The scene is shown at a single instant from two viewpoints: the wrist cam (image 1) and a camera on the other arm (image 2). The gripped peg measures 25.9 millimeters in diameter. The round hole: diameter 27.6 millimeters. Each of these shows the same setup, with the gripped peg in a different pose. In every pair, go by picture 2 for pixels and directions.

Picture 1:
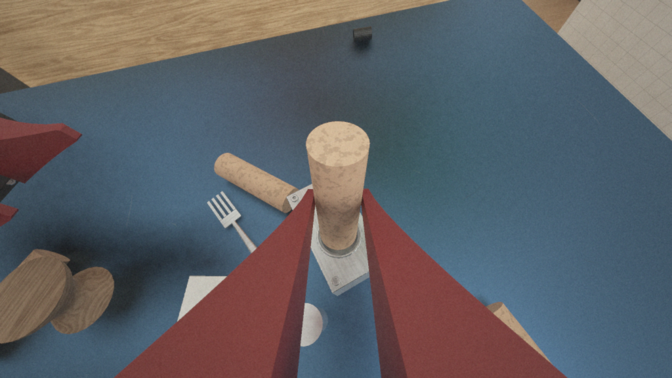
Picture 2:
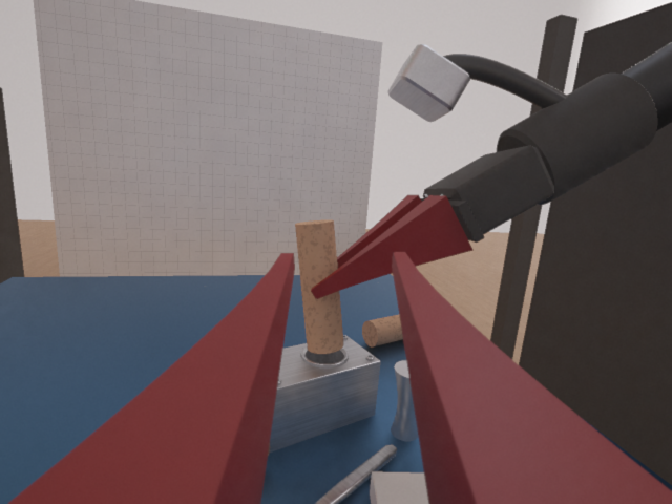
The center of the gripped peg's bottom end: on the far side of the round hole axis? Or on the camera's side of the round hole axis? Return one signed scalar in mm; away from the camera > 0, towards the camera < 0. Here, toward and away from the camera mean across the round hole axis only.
0.0
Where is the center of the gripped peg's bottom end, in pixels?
(325, 345)
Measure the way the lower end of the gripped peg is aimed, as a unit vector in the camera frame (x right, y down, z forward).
[0.08, 0.98, 0.16]

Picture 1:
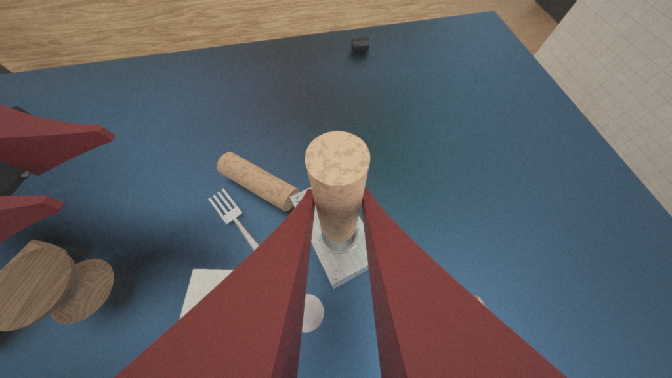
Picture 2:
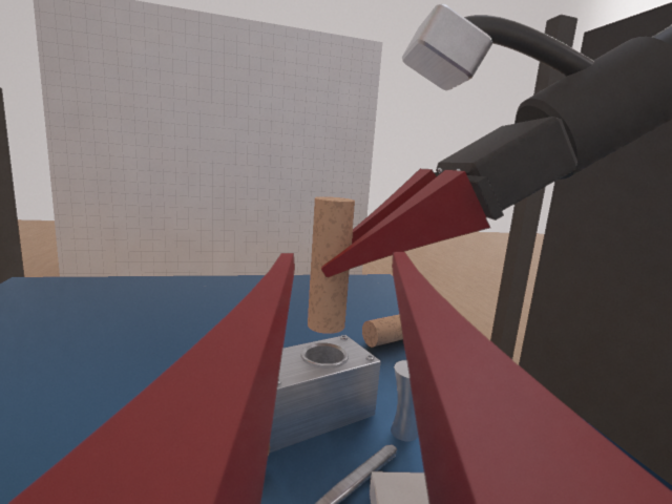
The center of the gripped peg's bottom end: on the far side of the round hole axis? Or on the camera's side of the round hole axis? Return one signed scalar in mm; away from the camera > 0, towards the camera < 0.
-0.1
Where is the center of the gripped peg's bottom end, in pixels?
(326, 325)
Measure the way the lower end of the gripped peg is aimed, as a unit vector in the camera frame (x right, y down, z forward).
[-0.07, 0.97, 0.23]

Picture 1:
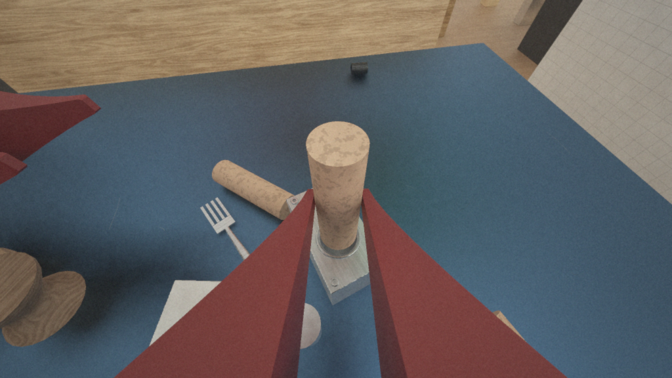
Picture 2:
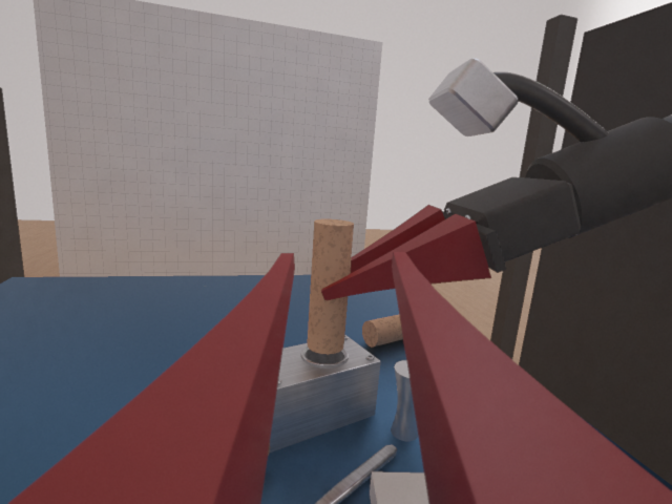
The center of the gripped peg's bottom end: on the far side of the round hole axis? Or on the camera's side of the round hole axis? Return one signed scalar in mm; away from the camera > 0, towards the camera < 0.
0.0
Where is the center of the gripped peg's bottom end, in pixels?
(325, 345)
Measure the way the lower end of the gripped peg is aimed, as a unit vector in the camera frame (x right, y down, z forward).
[-0.07, 0.97, 0.23]
